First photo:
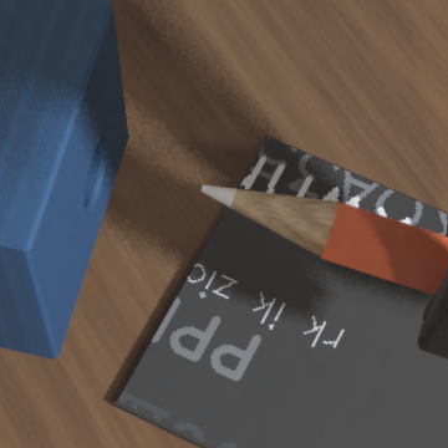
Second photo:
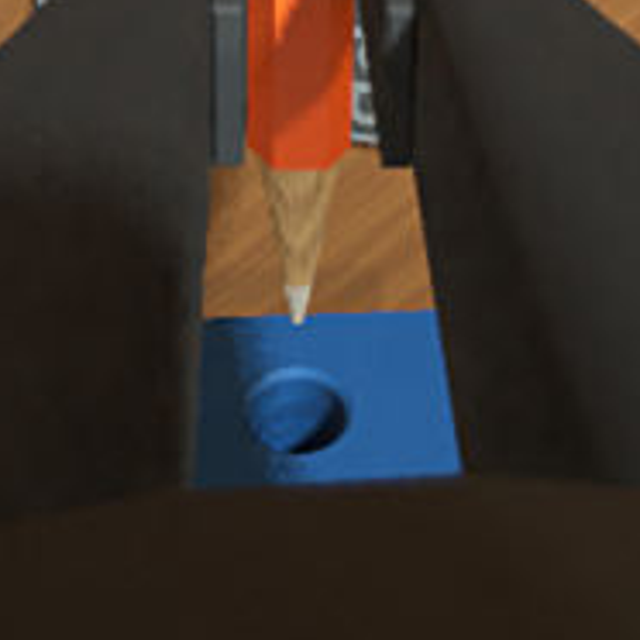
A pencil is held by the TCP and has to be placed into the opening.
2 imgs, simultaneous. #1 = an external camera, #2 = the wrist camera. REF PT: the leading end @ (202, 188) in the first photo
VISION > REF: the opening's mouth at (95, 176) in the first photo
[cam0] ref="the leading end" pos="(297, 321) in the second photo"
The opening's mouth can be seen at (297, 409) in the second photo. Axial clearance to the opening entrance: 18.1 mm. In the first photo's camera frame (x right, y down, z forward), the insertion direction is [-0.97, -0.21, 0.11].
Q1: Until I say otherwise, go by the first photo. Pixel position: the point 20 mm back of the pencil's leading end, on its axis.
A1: (321, 226)
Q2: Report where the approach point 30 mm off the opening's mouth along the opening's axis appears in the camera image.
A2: (274, 214)
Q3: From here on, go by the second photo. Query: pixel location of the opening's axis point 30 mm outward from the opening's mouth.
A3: (287, 205)
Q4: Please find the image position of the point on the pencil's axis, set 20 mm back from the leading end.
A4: (299, 158)
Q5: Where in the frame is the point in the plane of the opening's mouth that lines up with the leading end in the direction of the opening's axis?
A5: (303, 442)
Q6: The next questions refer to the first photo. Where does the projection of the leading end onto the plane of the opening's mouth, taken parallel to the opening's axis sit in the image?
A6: (92, 164)
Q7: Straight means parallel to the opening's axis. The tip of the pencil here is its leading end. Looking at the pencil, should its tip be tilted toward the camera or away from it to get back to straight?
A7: away
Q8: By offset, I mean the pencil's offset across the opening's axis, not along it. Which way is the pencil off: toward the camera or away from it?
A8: Toward the camera, 4.4 mm.
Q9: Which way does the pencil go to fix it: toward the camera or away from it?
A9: Away from the camera, 4.4 mm.
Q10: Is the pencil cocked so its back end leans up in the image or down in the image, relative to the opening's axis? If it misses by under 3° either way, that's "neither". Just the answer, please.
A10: down
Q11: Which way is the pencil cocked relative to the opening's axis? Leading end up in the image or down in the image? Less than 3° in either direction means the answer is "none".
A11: up
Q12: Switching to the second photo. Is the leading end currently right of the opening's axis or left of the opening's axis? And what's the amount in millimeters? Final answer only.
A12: 0.5 mm right
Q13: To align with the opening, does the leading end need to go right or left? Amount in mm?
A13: 0.5 mm left
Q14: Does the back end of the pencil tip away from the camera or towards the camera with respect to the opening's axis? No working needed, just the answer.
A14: away
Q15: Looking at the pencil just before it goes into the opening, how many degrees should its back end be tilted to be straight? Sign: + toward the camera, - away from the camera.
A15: +7°
